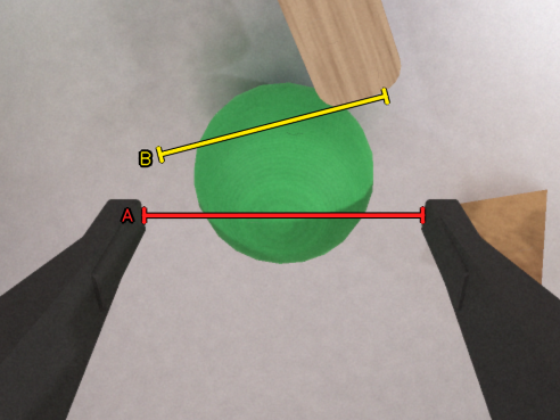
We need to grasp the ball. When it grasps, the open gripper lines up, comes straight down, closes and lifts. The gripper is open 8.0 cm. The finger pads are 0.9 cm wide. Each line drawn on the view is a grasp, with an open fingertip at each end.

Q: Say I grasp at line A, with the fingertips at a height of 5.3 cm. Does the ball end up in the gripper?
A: No.
